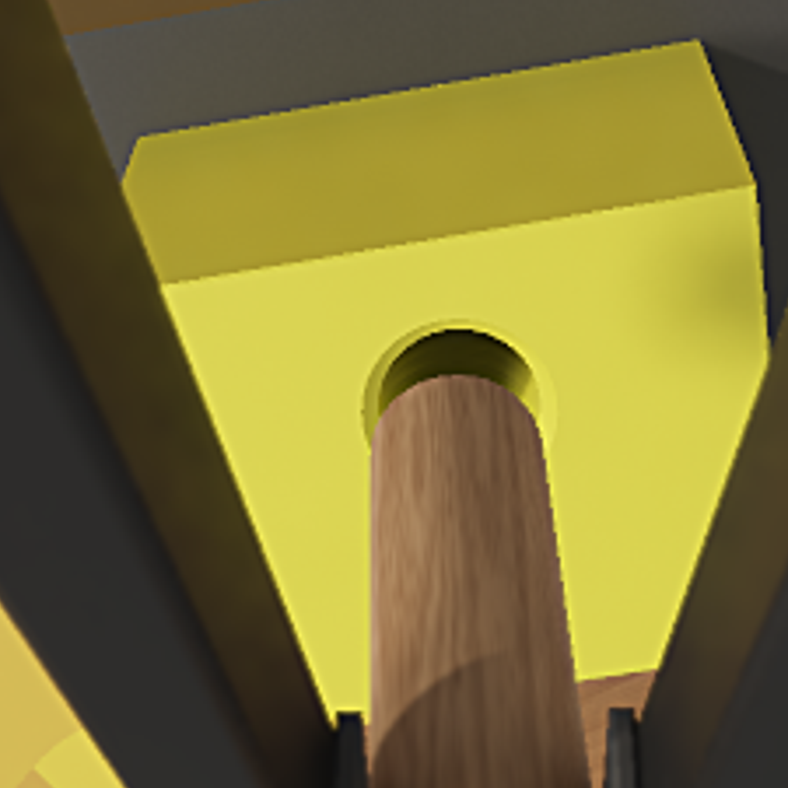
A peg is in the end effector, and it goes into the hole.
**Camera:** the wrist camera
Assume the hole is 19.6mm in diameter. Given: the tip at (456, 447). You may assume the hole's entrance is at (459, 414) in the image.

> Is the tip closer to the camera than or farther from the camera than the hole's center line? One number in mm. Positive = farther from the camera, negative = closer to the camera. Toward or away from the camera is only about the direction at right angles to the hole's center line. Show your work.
Tip at (456, 447), hole at (459, 414)
Gap along the axis ≈ 40.8 mm
Pushed straight in, it lands at (452, 291)
Its miss has a component of 123.1 px closer to the camera
Scale that way ≈ 8.19 px/mm
Offset = 123.1 / 8.19 = 15.0 mm
So: -15.0

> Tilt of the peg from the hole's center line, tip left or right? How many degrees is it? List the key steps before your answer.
Tip at (456, 447)
50 mm back along its center line: (477, 742)
If it were straight, that would be at (464, 725)
The difference has a component of 12.5 px right
At about 12.65 px/mm, that's 12.5 / 12.65 = 1.0 mm
Its rear end leans asin(1.0 / 50) = 1° that way, so its tip points left
So: Left, 1°

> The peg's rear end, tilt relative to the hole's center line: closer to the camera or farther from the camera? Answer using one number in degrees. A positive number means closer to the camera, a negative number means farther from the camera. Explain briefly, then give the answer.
If it were straight, the peg would be seen about 25° from end-on
It's seen about 27° from end-on
Its rear end leans 27 - 25 = 2° farther from the camera, so its tip points closer to the camera
So: -2
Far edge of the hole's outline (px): (462, 489)
